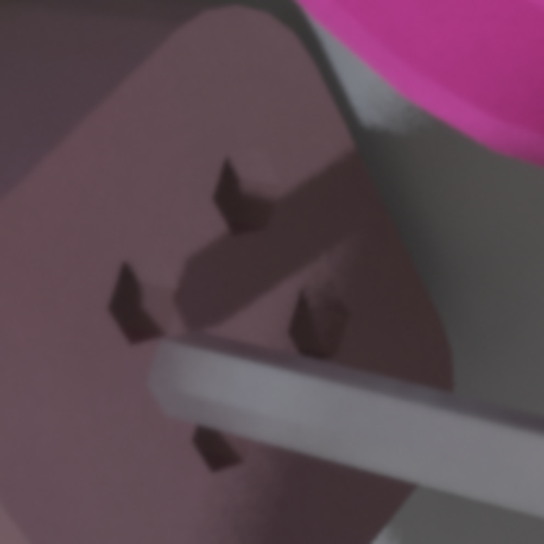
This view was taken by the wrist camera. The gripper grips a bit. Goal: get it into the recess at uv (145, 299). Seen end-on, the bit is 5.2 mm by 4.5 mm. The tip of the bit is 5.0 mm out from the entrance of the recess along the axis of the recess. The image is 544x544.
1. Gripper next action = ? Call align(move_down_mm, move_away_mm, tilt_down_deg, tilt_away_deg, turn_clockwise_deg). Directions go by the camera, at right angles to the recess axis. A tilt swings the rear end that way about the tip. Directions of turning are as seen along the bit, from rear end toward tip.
align(-3.7, 1.6, -2, -2, 0)
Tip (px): (176, 371)
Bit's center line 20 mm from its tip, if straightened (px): (449, 431)
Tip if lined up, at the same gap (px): (208, 312)
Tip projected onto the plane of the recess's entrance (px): (112, 357)
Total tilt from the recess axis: 2.6°
